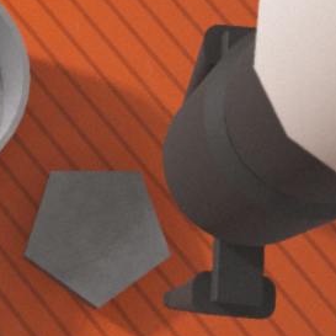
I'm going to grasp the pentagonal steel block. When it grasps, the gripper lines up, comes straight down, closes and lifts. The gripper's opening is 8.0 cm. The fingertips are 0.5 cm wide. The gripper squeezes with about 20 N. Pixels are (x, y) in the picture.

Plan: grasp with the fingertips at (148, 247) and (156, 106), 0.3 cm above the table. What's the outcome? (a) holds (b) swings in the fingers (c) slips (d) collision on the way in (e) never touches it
d
